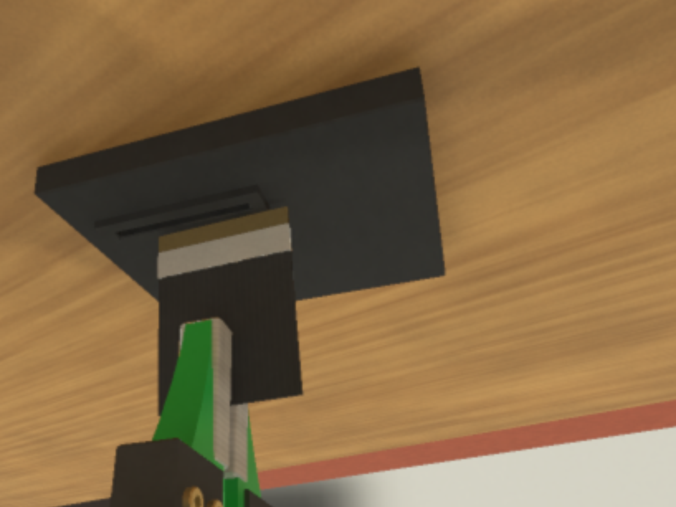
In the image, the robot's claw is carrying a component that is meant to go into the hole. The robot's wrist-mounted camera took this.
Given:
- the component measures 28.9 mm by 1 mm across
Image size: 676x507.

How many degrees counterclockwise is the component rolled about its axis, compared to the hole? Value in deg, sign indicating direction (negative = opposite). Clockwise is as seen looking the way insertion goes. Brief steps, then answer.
Across its leading end, its midline runs from (160, 237) to (286, 207)
Matched to the hole, that would run from (160, 237) to (286, 208)
So it's rolled about 1° counterclockwise
Answer: 1
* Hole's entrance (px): (181, 221)
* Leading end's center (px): (221, 223)
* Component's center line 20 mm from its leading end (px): (224, 309)
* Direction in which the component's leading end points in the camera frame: [-0.05, -0.93, 0.37]
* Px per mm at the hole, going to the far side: 2.6
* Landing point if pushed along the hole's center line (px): (221, 221)
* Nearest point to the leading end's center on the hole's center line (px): (181, 223)
